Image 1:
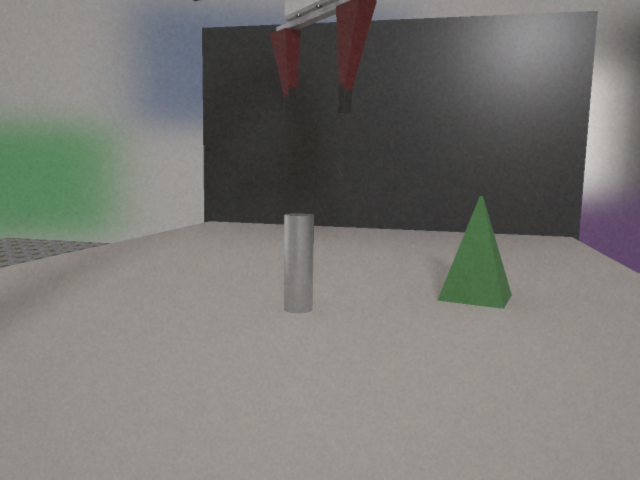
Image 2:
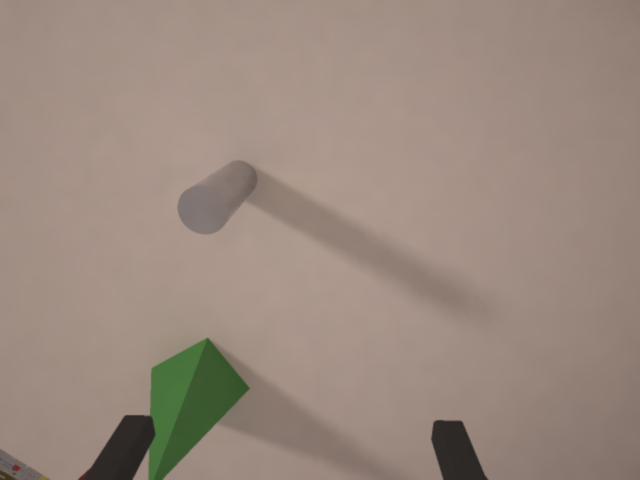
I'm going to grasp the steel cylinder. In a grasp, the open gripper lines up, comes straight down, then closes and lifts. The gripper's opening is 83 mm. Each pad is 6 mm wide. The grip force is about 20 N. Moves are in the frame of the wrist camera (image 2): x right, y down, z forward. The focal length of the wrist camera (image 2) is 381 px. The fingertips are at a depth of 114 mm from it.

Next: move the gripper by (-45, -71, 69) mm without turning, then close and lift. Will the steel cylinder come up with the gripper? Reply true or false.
true

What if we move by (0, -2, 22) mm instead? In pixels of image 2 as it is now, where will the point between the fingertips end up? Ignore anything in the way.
(296, 392)

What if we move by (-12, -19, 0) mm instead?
(251, 365)

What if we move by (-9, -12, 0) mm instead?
(262, 387)
